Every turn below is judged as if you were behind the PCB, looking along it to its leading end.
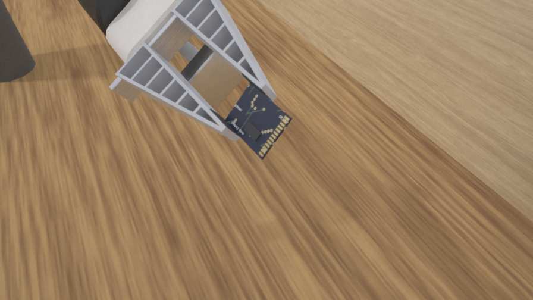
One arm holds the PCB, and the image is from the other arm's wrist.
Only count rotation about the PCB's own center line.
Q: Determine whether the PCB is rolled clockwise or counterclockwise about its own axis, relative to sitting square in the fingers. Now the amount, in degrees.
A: 12 degrees clockwise
